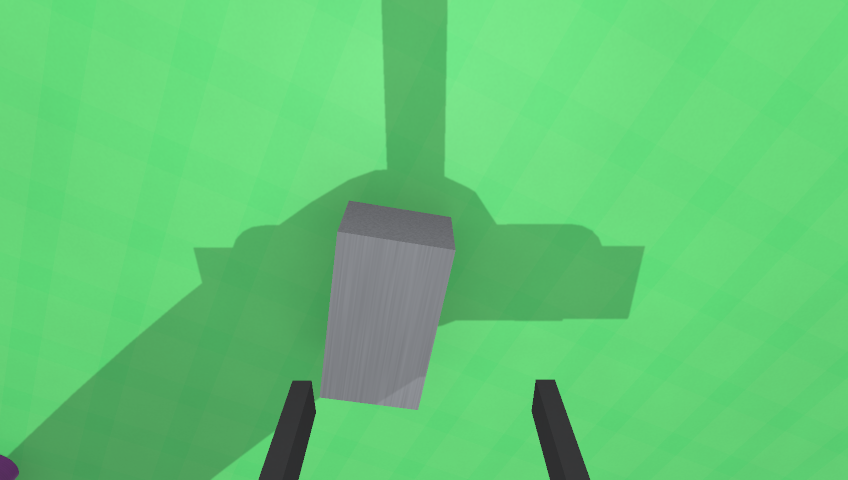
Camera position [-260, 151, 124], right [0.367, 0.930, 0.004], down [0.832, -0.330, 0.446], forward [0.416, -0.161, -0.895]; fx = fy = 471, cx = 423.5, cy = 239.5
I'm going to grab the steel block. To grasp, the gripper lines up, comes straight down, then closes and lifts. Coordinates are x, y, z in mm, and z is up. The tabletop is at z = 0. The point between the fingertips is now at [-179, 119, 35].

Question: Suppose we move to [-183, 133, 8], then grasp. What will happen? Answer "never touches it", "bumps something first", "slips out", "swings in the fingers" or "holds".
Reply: bumps something first

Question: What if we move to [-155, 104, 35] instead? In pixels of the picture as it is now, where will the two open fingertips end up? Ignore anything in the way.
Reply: [304, 468] and [501, 467]

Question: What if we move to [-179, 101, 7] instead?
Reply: [281, 343] and [458, 342]
